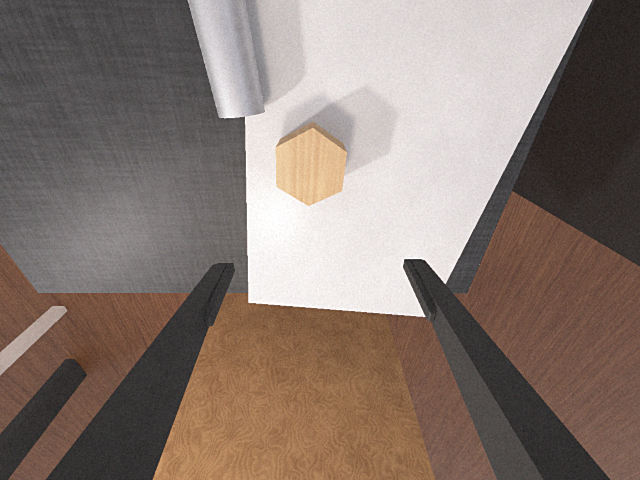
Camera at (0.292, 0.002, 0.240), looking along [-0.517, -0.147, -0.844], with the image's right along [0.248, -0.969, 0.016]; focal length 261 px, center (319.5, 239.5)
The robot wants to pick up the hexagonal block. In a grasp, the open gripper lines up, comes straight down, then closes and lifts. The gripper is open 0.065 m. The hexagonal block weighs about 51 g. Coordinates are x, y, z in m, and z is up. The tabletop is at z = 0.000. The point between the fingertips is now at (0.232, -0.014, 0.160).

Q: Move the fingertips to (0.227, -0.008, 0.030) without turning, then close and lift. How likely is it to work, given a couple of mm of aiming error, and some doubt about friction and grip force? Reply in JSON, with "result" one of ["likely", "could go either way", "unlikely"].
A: {"result": "could go either way"}

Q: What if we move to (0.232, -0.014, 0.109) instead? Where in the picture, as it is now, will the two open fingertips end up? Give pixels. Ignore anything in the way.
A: (258, 208) and (376, 206)

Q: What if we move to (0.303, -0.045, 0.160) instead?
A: (377, 83) and (622, 78)
